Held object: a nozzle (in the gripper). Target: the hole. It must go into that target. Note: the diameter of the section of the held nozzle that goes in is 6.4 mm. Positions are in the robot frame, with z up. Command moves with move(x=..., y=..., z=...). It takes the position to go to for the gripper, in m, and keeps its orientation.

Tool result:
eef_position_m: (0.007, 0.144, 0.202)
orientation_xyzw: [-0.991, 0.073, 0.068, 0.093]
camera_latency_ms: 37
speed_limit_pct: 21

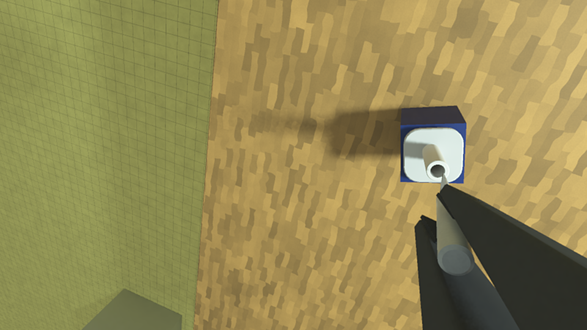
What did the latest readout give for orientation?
[-0.991, 0.073, 0.068, 0.093]
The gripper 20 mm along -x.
move(x=-0.013, y=0.144, z=0.202)
